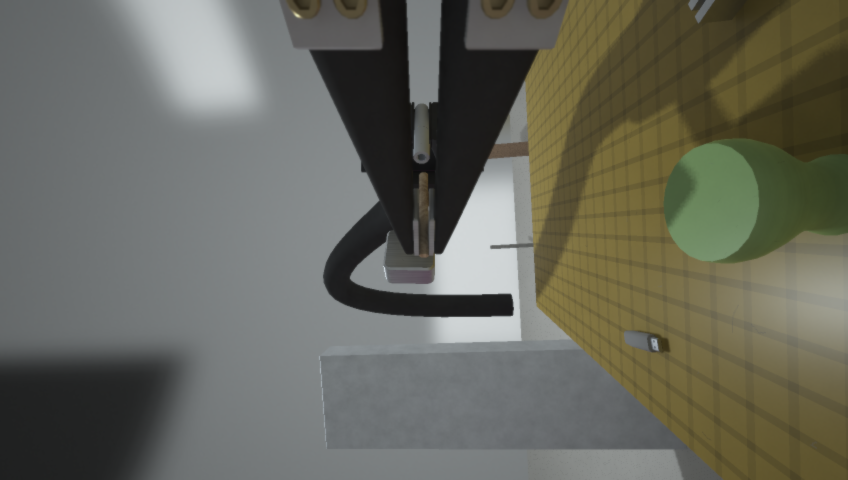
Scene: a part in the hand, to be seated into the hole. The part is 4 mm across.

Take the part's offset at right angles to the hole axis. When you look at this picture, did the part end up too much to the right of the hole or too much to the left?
right

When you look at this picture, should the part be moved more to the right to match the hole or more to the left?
left

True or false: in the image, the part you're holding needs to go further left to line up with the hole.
True

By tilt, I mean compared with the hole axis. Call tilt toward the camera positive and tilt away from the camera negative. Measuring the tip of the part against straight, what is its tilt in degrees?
+8°

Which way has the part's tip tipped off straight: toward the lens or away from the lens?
Toward the lens, by 8°.
